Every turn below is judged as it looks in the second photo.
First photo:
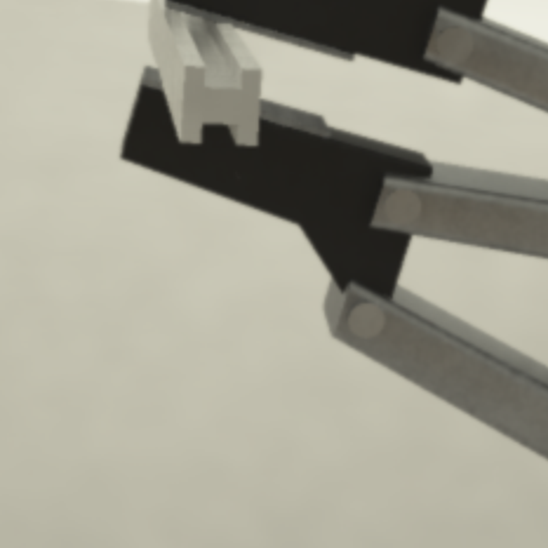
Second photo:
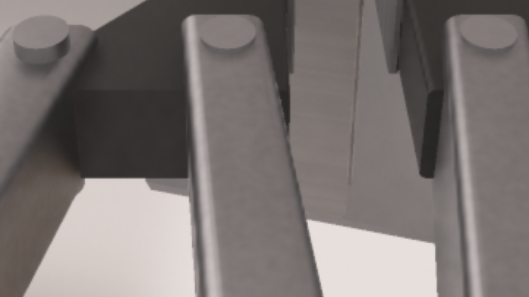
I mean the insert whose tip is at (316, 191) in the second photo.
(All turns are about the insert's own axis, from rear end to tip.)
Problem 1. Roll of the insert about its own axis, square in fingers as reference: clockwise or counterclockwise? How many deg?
13° clockwise
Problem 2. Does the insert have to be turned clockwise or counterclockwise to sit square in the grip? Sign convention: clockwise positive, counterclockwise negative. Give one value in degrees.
-13
